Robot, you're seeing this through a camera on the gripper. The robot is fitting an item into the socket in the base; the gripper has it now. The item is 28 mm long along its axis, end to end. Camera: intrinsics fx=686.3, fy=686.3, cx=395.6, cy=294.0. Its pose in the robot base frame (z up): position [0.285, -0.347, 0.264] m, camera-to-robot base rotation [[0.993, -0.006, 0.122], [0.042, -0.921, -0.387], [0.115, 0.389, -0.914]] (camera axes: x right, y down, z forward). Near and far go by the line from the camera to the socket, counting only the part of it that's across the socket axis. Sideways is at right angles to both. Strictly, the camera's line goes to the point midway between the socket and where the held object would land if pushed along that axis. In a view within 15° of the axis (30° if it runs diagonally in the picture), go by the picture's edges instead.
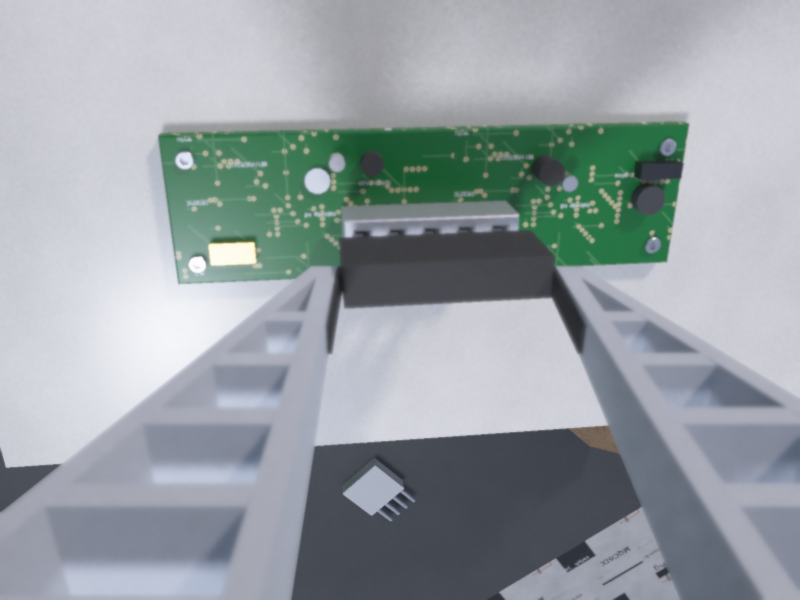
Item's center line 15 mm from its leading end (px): (438, 259)

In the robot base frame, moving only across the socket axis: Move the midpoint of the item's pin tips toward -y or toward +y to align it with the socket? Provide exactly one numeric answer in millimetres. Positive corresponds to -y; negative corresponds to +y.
0.0
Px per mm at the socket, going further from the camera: 4.1

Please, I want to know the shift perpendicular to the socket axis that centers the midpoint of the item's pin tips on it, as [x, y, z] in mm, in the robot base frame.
[1.3, 0.0, 0.0]
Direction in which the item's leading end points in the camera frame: [-0.12, -0.39, 0.91]
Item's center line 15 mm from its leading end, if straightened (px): (438, 258)
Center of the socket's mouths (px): (432, 236)

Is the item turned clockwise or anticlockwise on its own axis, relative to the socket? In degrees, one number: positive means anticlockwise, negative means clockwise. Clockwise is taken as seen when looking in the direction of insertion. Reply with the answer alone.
0.0

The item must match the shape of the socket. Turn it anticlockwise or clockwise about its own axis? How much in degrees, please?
0.0°

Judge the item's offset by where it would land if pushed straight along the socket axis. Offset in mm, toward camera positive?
0.7 mm

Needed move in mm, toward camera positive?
-0.7 mm
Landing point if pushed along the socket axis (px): (426, 236)

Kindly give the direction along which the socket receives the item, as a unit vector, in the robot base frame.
[0.00, 0.00, -1.00]

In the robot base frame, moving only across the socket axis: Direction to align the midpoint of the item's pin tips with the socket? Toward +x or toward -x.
+x

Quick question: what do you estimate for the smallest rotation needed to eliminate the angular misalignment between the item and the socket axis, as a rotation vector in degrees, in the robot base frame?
[0, 0, 0]

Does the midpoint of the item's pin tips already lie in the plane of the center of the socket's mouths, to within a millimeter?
Yes
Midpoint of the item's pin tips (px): (427, 236)
